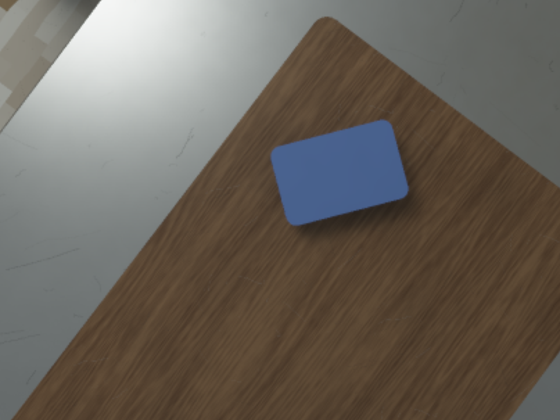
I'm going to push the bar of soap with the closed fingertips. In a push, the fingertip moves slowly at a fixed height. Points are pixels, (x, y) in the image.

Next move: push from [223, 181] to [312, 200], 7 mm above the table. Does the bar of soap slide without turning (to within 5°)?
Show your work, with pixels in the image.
In the image, it goes mostly right.
The center of mass is at [337, 172].
The push's line passes below the center of mass.
Pushing right, below the center of mass, turns it counterclockwise.
Answer: No
